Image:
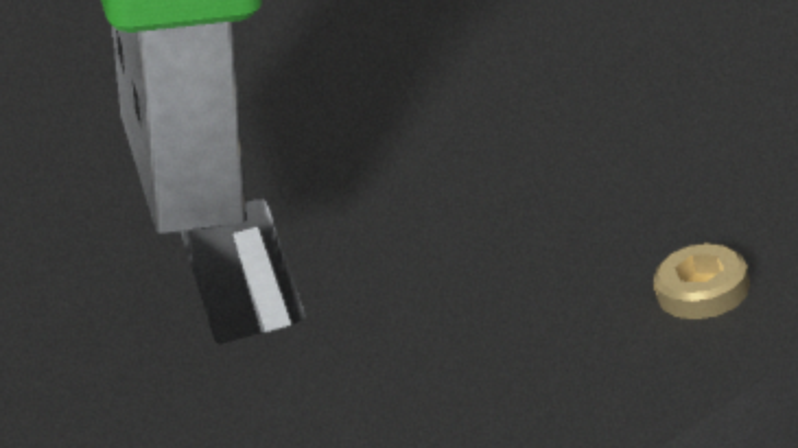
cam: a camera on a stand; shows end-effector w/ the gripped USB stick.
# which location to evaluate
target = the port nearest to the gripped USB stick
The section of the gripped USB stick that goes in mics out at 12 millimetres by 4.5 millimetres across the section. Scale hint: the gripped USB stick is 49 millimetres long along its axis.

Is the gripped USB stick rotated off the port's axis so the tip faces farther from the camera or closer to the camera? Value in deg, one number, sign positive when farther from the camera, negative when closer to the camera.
0

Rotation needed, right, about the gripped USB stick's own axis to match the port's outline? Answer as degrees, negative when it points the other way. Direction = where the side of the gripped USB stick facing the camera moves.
0

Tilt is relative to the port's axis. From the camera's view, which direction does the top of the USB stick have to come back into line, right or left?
Left

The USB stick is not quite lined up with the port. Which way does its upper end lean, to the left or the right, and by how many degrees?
To the right, 10°

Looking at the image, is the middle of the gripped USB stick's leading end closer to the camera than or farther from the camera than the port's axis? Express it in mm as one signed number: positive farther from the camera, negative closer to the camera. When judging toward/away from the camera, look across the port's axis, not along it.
-2.3

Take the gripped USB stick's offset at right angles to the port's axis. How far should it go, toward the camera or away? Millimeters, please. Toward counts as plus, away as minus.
-2.3 mm

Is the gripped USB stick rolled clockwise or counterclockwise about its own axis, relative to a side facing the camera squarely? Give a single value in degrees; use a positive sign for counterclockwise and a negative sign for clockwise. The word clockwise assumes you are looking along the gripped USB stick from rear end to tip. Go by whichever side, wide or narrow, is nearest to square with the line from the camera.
7

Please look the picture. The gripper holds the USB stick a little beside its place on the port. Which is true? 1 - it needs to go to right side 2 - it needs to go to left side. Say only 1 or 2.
1

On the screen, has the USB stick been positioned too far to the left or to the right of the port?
It has been positioned too far to the left.
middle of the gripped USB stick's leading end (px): [183, 170]
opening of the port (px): [241, 269]
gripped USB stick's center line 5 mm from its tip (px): [175, 84]
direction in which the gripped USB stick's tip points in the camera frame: [-0.06, 0.79, 0.61]
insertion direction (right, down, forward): [0.10, 0.76, 0.65]
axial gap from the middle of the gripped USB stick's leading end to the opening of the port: 8.2 mm
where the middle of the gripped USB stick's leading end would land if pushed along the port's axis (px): [221, 300]
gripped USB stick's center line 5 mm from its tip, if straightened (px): [158, 87]
